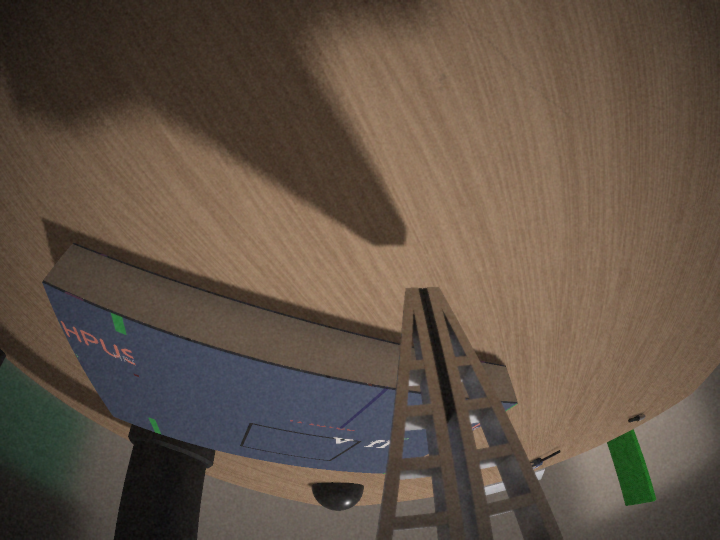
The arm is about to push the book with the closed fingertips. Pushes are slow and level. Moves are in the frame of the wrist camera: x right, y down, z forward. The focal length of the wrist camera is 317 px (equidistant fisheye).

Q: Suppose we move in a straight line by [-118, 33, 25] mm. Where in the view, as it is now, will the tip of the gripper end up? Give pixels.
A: [140, 358]

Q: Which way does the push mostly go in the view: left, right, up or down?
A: left

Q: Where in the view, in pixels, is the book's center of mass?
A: [271, 412]

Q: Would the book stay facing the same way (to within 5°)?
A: No
